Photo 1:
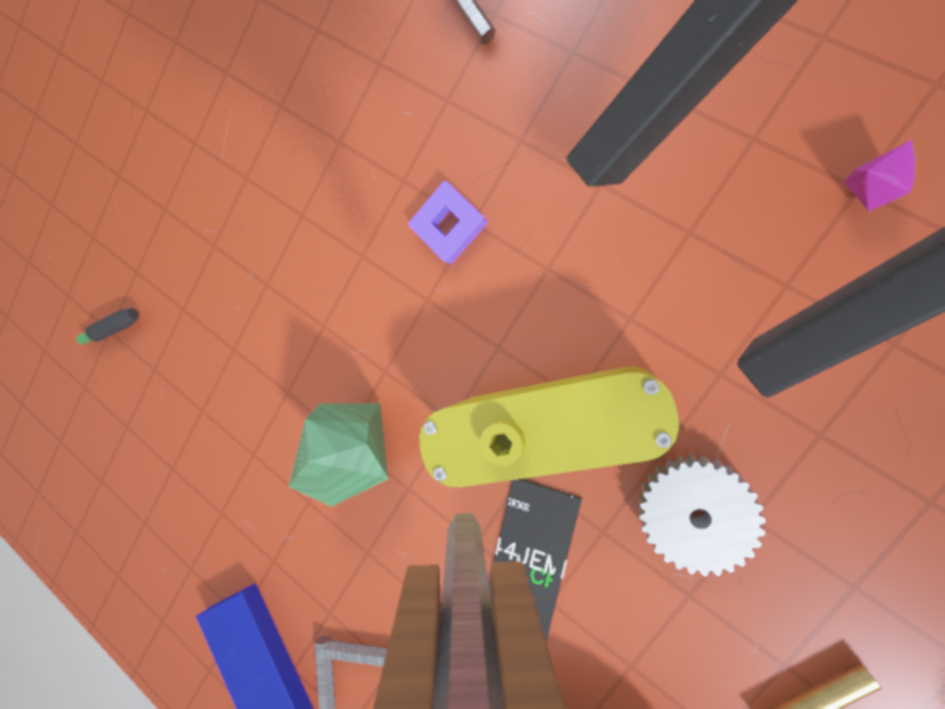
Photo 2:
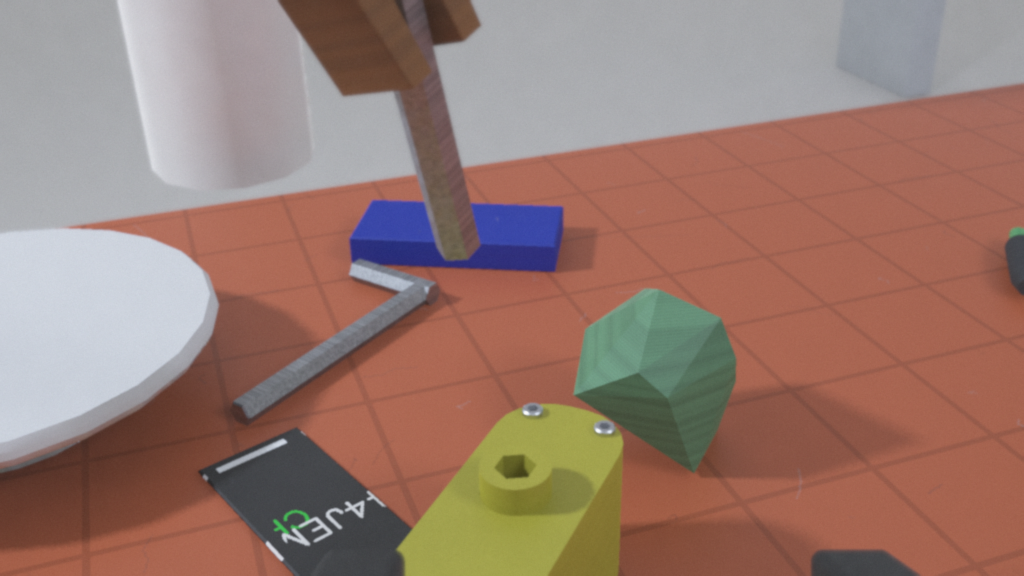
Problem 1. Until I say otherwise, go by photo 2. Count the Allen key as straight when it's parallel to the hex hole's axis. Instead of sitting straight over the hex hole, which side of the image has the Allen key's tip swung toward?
Right
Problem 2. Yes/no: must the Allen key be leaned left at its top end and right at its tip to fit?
no
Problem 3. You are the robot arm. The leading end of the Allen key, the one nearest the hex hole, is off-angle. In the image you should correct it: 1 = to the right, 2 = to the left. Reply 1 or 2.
2
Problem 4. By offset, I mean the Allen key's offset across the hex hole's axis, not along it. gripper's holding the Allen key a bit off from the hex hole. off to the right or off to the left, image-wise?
to the left
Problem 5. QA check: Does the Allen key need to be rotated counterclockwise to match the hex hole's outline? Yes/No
Yes
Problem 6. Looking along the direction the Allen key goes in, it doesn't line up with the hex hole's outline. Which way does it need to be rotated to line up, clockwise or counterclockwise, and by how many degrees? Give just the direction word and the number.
counterclockwise 11
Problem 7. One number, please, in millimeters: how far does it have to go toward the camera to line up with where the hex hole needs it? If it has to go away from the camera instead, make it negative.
+5 mm
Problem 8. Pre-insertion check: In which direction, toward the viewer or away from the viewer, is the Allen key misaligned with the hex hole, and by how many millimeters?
Away from the viewer, 5 mm
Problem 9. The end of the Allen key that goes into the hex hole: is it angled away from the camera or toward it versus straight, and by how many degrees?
Away from the camera, 17°
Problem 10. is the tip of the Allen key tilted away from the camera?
yes
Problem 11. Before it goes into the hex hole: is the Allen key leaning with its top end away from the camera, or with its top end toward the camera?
toward
